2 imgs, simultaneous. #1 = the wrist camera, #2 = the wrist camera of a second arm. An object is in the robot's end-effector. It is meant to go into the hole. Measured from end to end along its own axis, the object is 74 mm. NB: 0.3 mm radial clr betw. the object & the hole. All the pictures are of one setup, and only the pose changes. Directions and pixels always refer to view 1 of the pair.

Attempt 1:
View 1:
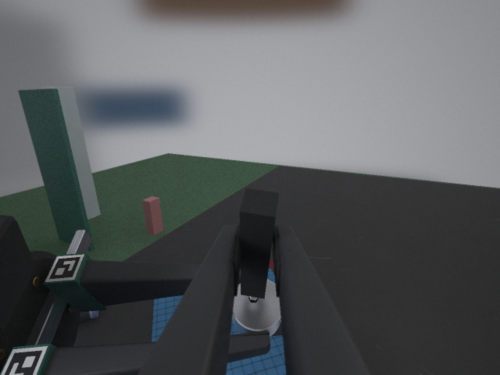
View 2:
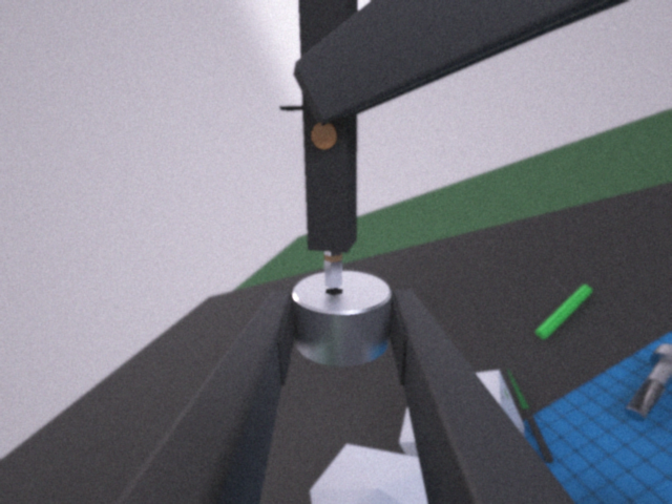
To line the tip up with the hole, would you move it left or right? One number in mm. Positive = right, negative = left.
-0.1
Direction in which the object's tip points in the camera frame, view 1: [-0.02, 0.70, 0.71]

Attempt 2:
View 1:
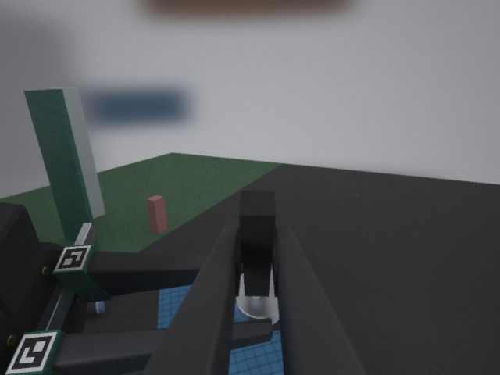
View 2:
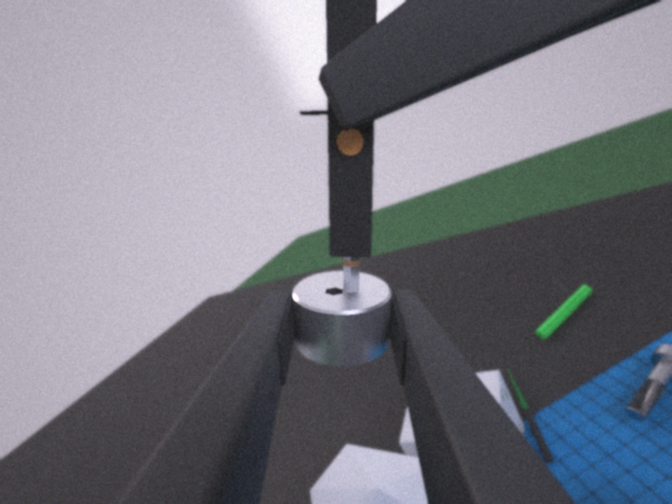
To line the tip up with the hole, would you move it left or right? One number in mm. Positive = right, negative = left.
-0.3
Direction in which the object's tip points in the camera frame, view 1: [0.01, 0.70, 0.72]
